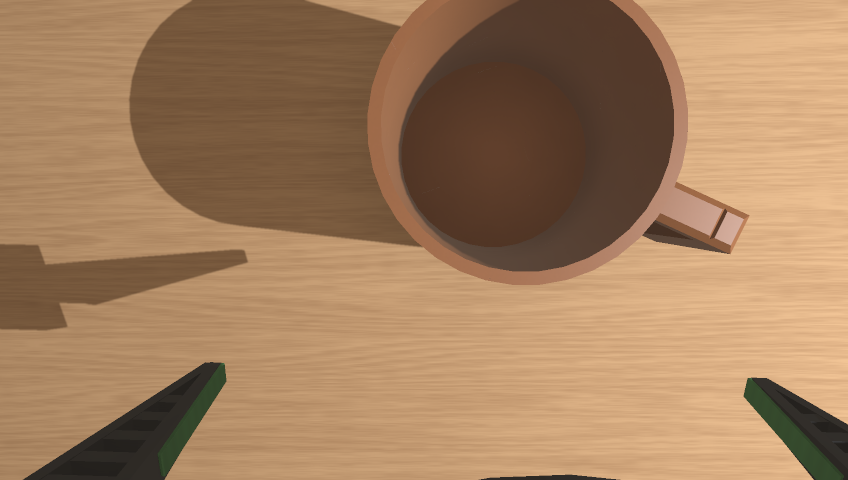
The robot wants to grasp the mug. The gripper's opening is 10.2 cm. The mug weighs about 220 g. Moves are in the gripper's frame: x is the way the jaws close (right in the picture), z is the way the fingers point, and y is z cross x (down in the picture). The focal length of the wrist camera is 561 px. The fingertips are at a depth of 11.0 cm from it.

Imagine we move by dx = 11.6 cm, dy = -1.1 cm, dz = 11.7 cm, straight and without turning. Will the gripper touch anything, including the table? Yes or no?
Yes

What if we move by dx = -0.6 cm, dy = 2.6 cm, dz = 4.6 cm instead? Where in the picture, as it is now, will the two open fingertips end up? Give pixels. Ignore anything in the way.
(272, 363) and (623, 373)
